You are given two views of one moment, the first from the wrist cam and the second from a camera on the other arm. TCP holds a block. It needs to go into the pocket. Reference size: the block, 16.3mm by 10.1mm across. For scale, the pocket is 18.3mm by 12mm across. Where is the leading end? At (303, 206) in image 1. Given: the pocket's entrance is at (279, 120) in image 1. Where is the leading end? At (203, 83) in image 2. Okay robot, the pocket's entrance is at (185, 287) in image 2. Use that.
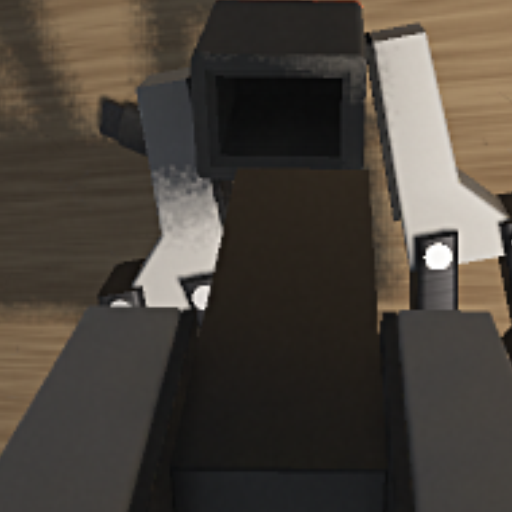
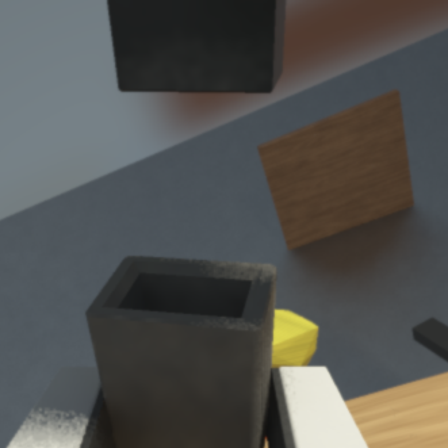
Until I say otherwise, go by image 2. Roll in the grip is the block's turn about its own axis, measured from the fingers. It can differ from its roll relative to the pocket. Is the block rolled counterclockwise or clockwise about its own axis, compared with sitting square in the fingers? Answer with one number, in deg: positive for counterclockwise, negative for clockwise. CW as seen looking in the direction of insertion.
0.0
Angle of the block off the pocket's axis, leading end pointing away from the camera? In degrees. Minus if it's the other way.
0.0
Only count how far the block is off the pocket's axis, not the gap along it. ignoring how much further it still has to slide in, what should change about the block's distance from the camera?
make it farther
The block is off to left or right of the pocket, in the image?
Right
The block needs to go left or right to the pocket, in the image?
Left
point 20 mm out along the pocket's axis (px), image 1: (271, 170)
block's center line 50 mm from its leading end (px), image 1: (286, 437)
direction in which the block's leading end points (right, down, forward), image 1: [0.00, -0.53, 0.85]
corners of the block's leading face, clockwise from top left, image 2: (118, 92), (146, 74), (282, 74), (272, 93)
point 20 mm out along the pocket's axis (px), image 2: (175, 139)
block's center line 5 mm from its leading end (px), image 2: (201, 26)
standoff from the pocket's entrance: 26.3 mm
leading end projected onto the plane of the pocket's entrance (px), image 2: (211, 296)
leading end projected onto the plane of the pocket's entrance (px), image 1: (308, 135)
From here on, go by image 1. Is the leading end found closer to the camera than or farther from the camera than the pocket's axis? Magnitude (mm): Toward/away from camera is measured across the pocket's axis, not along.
farther, 1.7 mm
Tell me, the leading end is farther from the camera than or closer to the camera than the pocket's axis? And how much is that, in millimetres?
farther, 1.7 mm
